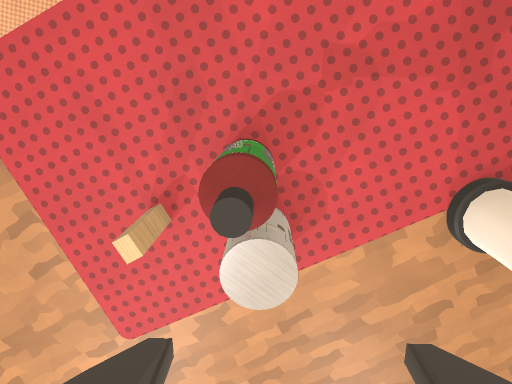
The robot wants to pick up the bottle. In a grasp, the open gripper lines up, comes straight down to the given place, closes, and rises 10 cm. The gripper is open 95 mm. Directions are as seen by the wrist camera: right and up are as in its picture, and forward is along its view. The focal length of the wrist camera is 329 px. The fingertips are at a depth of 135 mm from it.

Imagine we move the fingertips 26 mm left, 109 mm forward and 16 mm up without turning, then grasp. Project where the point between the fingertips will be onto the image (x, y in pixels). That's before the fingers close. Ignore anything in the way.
(239, 257)

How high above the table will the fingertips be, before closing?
165 mm

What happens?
The fingers miss it, and close on air.

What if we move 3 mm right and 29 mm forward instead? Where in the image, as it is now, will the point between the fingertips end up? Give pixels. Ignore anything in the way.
(287, 321)

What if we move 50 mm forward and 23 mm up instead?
(279, 266)

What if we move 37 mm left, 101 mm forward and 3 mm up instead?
(222, 277)
